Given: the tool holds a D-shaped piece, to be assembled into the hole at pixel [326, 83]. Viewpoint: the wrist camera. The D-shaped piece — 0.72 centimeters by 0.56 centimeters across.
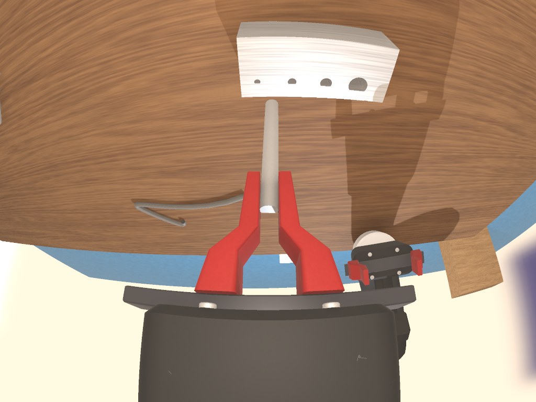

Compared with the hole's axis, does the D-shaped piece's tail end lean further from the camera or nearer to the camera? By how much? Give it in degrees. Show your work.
If it were straight, the D-shaped piece would be seen about 35° from end-on
It's seen about 36° from end-on
Its tail end leans 36 - 35 = 1° further from the camera, so its leading end points nearer to the camera
Answer: further, 1 degree
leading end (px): (271, 104)
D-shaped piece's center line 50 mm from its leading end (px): (269, 173)
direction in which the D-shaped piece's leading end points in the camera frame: [0.03, -0.85, 0.53]
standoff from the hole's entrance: 20.7 mm
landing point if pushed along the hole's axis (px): (271, 85)
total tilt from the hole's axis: 2 degrees
